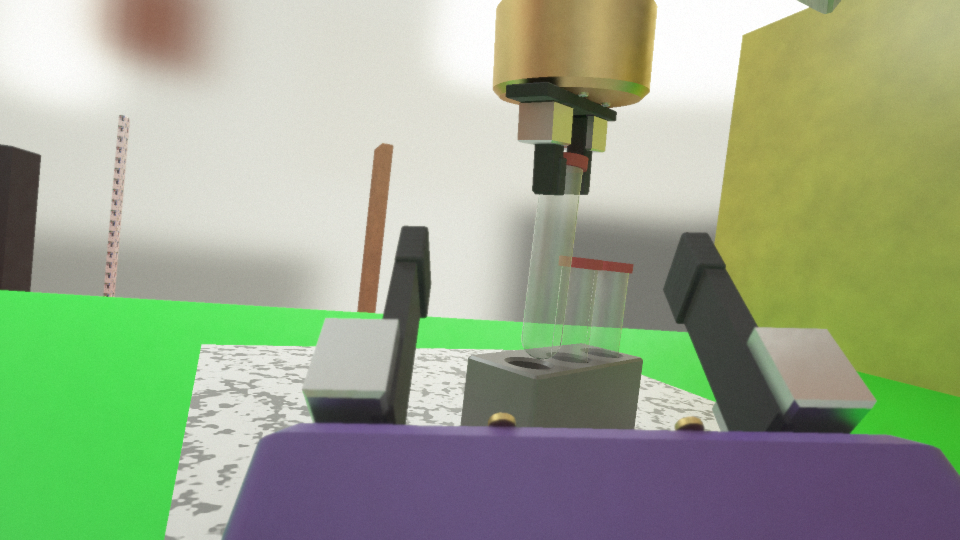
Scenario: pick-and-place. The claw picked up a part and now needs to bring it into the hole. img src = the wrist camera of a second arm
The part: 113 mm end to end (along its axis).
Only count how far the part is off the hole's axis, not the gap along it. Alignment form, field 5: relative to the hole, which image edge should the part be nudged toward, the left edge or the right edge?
Left edge
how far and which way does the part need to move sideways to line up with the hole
5 mm left
